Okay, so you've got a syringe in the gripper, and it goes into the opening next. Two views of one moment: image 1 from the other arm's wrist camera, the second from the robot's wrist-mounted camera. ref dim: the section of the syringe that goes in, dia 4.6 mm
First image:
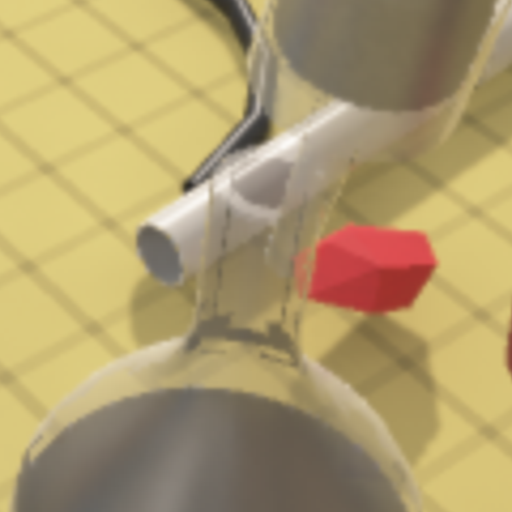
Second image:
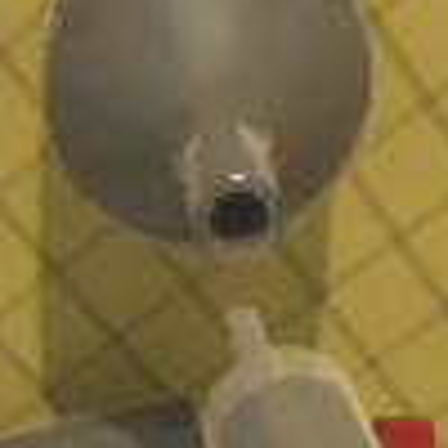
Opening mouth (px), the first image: (269, 182)
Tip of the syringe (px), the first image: (285, 261)
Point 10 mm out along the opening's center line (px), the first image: (283, 96)
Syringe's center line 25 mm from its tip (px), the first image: (367, 47)
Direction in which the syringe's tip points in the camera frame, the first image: [-0.12, 0.60, 0.79]
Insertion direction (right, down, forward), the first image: [-0.01, 0.68, 0.74]
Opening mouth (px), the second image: (238, 221)
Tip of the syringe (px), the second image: (239, 319)
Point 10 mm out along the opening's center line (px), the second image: (246, 254)
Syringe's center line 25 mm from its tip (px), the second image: (286, 434)
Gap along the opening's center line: 1.1 mm
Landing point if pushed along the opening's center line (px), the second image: (239, 315)
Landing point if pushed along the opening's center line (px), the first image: (283, 270)
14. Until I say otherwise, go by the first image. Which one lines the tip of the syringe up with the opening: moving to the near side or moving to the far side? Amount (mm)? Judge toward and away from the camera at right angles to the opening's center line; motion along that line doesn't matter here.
Far side, 11.2 mm
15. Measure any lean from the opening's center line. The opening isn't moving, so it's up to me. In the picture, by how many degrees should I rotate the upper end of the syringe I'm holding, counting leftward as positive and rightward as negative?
7.4°
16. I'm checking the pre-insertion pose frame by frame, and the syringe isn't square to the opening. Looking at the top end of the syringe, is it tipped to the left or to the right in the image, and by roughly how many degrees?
To the right, about 7.4°
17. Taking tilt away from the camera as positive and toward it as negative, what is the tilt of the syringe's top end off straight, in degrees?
-3.6°
